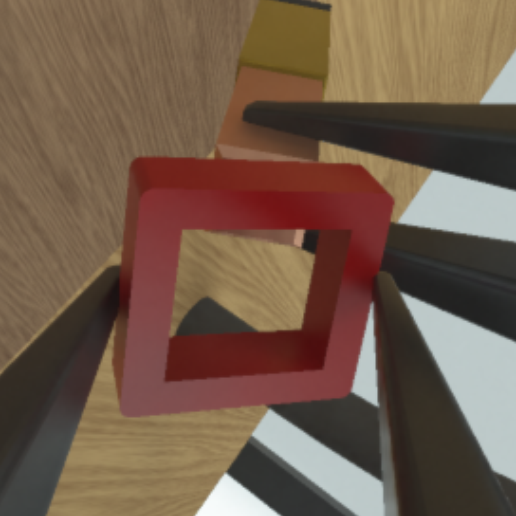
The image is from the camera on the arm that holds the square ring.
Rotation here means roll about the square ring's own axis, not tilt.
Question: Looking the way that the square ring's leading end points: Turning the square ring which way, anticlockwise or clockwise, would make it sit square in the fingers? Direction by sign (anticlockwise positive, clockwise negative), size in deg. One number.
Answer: 9.1
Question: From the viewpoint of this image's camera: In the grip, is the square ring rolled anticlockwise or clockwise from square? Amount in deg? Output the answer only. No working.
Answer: Clockwise, 9.1 degrees
